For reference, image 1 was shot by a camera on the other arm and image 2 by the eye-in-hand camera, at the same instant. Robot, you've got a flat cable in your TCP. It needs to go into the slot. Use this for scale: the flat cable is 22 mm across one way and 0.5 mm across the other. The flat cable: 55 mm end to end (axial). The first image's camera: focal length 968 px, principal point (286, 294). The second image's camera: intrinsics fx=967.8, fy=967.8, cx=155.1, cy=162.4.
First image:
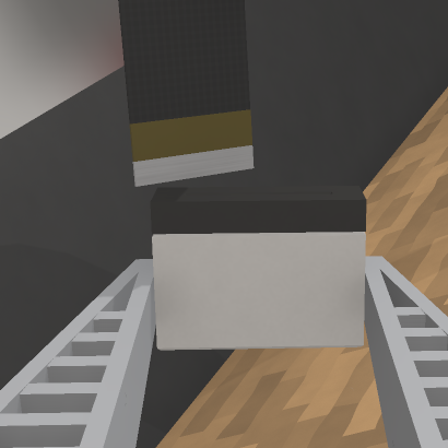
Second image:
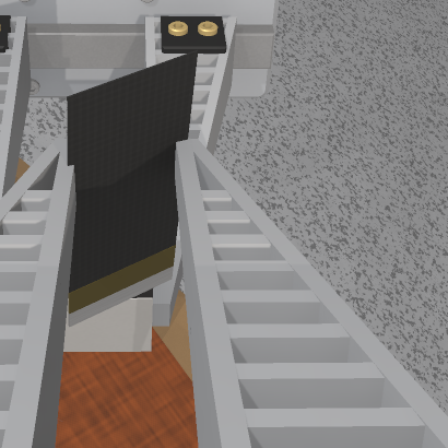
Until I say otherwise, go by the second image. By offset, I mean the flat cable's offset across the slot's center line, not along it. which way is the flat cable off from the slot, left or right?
right

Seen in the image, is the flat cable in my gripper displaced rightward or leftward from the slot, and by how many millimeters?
Rightward, 9.7 mm

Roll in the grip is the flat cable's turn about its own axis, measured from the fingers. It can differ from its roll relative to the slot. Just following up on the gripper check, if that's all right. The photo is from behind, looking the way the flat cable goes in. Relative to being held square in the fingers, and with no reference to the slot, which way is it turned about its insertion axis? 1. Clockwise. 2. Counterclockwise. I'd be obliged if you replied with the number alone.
2

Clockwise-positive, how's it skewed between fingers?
-31°

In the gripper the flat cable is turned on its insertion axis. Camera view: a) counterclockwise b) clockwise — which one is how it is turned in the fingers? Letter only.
a

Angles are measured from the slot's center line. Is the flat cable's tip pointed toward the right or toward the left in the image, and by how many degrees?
Toward the left, 2°

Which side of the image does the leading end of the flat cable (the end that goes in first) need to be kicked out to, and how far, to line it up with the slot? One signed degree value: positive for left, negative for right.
-2°

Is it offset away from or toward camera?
Toward

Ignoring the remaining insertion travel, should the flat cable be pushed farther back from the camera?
Yes.

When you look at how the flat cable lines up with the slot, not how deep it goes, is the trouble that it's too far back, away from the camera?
No

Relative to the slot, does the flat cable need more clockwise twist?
Yes.

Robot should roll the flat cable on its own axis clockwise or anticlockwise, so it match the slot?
clockwise

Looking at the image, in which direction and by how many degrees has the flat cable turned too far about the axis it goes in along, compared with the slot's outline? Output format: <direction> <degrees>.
counterclockwise 31
